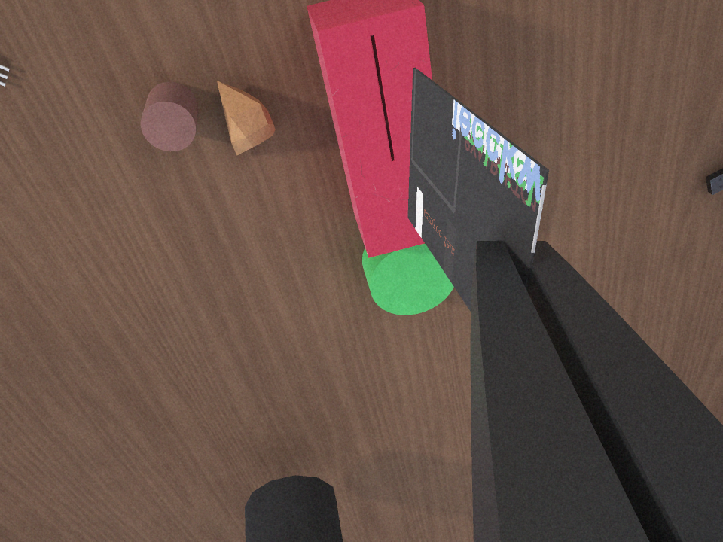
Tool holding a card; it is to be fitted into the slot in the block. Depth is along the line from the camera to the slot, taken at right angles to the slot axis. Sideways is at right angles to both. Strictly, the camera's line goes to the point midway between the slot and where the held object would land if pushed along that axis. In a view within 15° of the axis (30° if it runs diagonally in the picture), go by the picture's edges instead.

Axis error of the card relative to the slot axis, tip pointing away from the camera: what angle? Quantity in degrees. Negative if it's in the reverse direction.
+2
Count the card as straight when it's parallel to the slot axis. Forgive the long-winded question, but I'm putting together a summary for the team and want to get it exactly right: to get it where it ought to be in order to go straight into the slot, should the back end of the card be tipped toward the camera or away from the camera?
Away
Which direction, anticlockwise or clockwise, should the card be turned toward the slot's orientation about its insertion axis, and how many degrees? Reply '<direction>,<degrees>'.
anticlockwise,11
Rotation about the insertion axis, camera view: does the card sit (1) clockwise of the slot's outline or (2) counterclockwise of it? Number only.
1
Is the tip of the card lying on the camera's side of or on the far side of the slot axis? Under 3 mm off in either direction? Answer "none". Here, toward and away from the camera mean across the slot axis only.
none
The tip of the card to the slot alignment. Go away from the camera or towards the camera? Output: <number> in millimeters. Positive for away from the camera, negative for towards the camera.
+1.8
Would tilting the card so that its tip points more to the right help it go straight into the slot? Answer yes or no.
yes
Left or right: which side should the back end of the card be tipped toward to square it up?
Left
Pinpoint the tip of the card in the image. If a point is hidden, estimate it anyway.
(411,147)
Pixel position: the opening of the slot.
(383,103)
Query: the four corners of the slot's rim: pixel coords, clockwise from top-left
(371,38), (374,38), (394,158), (391,159)
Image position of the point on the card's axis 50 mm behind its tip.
(466,211)
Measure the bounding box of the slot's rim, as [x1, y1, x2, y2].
[371, 38, 394, 159]
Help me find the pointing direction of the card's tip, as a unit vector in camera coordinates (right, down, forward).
[-0.24, -0.53, 0.82]
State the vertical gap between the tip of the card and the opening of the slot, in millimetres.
46.5 mm
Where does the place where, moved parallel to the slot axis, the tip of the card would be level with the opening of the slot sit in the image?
(383,98)
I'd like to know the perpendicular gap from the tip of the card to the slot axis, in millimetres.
1.9 mm
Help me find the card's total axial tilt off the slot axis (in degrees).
6°
